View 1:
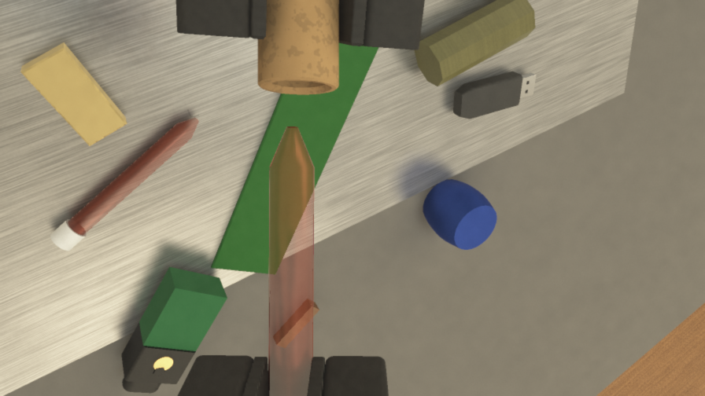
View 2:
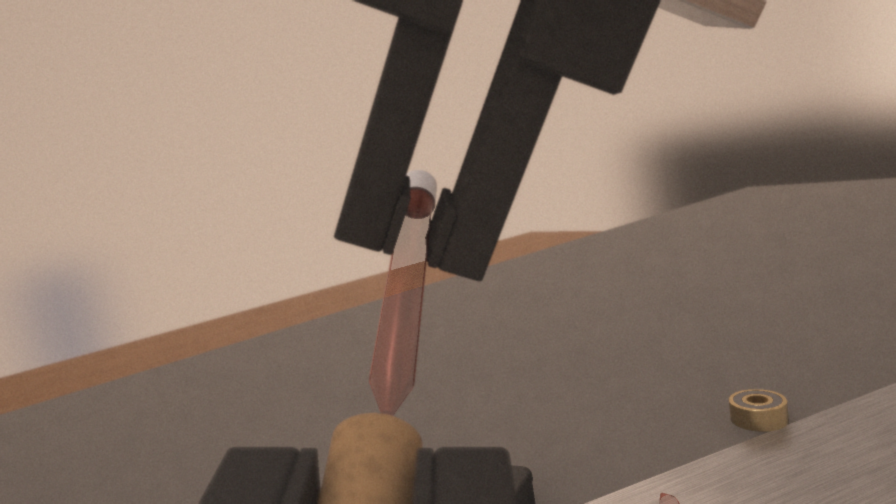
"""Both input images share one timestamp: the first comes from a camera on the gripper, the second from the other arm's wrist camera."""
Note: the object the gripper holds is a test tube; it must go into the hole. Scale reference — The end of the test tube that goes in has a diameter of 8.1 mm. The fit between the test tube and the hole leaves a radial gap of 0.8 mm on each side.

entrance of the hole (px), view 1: x=298, y=87
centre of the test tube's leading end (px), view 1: x=292, y=127
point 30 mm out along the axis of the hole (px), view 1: x=298, y=256
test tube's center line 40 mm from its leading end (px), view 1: x=290, y=346
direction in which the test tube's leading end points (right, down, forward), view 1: [0.01, -1.00, -0.03]
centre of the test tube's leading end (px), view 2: x=387, y=414
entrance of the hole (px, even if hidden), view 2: x=377, y=440
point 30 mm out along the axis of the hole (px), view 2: x=395, y=312
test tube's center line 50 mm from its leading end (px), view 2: x=411, y=242
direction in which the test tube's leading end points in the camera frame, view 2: [-0.03, 0.59, -0.81]
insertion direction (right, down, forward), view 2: [-0.03, 0.59, -0.80]
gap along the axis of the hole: 7 mm
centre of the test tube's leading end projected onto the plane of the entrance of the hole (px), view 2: x=382, y=448
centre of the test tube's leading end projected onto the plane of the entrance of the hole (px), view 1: x=292, y=89
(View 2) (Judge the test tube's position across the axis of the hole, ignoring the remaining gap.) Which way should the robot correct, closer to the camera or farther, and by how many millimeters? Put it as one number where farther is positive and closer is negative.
-2 mm
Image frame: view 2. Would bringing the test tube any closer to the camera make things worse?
No
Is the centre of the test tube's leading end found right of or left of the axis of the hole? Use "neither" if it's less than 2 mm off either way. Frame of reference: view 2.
neither
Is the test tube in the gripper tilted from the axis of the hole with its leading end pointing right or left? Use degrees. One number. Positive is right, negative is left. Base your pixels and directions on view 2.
0
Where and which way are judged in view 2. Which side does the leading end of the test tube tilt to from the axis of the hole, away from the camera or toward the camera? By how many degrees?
0°
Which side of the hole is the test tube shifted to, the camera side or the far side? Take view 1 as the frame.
The far side, 2 mm.
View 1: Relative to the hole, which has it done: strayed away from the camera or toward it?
away
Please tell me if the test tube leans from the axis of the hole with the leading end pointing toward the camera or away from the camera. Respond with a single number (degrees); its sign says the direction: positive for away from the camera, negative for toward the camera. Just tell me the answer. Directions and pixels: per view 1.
0
